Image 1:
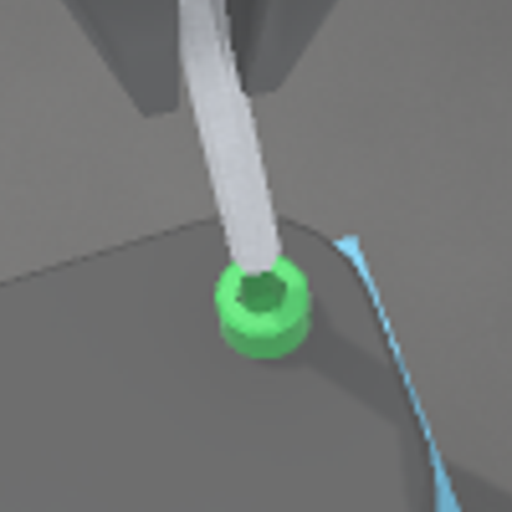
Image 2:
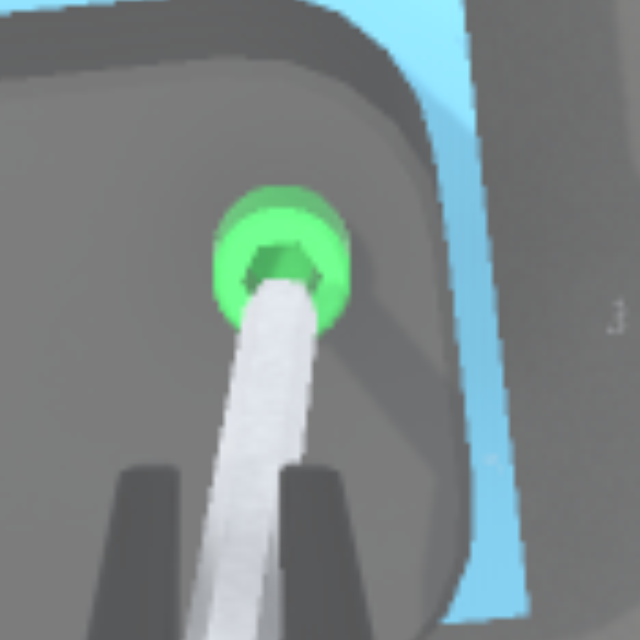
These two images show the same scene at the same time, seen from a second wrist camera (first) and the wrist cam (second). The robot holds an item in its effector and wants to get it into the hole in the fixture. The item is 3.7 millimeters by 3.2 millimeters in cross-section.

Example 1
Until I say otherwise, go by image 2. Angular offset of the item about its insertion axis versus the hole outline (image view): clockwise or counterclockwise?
clockwise
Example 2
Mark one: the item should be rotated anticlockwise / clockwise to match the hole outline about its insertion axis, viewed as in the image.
anticlockwise
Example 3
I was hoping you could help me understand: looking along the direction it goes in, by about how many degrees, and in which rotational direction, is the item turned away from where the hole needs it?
12° clockwise
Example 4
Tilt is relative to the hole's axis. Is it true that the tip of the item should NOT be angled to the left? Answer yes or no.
no
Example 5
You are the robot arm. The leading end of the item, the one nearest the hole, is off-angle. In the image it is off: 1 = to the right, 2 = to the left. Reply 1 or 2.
1
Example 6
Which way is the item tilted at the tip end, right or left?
Right
